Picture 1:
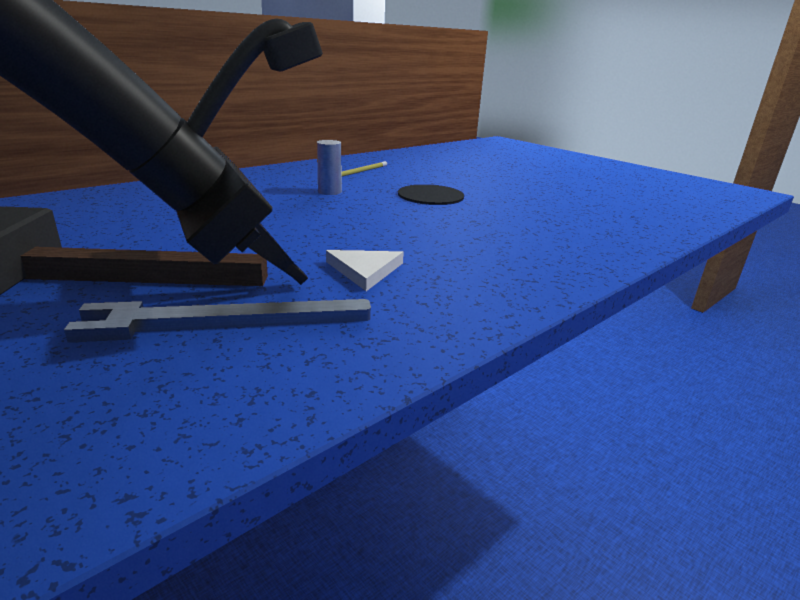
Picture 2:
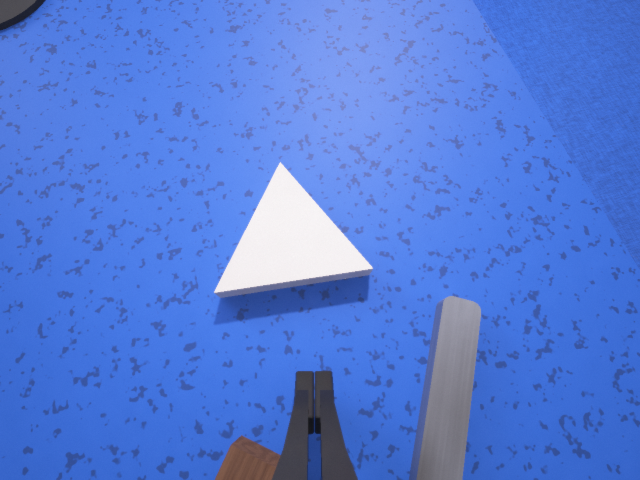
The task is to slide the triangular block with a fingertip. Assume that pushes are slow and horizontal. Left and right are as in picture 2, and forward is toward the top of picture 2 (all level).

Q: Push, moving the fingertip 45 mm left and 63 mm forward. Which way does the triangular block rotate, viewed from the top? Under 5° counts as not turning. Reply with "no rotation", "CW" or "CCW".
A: CW

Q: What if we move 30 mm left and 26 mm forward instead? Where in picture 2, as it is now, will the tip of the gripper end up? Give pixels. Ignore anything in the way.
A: (250, 319)

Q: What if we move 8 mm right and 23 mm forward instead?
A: (331, 325)
